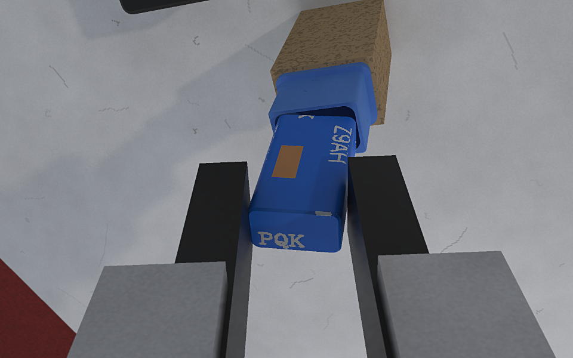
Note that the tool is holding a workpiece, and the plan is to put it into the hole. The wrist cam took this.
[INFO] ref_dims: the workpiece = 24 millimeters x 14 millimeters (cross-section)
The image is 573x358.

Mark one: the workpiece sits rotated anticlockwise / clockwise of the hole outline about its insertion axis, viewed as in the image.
clockwise
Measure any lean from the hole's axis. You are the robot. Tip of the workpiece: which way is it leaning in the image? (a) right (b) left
b
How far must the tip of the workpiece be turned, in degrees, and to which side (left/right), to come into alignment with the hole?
2 degrees, right
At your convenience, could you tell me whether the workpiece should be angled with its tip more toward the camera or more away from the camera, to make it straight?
Away
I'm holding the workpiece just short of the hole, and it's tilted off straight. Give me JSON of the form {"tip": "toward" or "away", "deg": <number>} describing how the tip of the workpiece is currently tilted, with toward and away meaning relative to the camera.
{"tip": "toward", "deg": 5}
